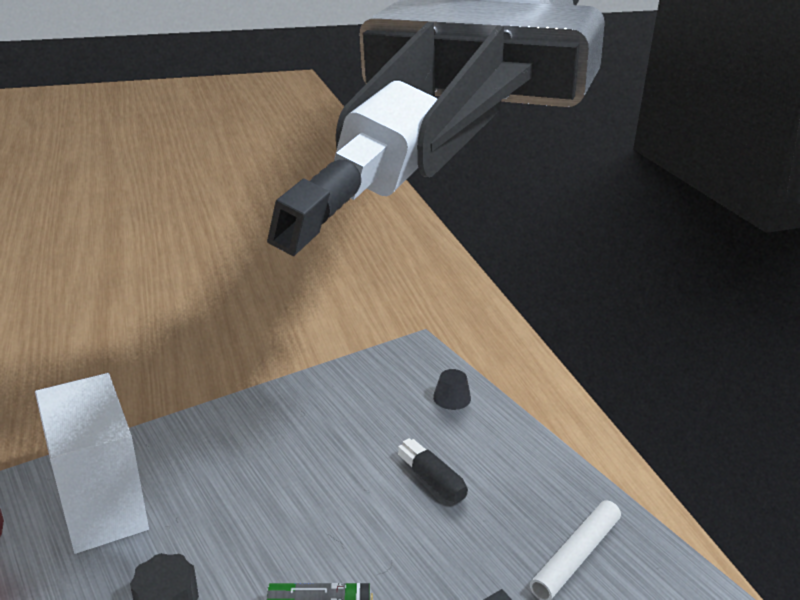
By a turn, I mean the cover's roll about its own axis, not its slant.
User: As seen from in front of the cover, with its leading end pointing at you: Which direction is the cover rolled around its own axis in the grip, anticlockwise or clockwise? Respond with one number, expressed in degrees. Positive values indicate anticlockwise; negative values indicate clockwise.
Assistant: -20
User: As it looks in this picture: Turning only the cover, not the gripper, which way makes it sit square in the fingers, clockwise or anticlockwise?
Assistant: anticlockwise
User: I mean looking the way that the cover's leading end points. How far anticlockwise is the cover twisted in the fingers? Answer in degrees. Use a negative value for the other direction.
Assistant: 20
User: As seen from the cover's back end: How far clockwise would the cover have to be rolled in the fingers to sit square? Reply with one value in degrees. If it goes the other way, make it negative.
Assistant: 20
